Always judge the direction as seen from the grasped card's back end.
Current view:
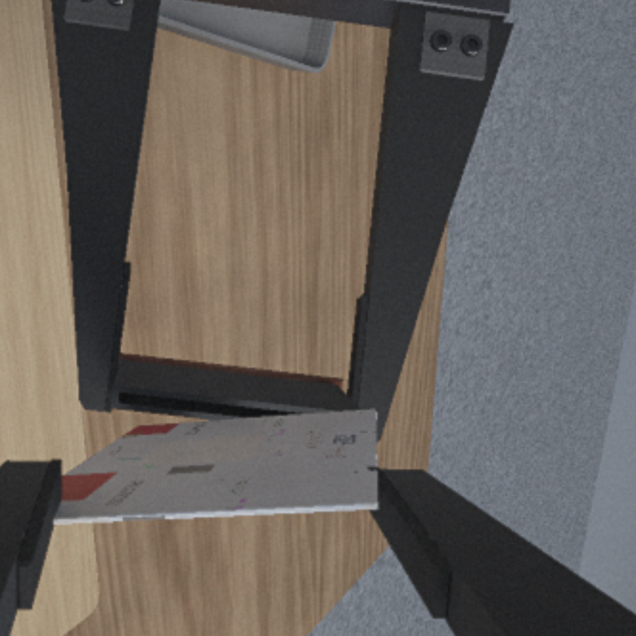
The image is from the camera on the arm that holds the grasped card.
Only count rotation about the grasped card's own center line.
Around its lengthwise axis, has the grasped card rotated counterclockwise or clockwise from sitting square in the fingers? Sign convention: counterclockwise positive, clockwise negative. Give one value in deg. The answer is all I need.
+7
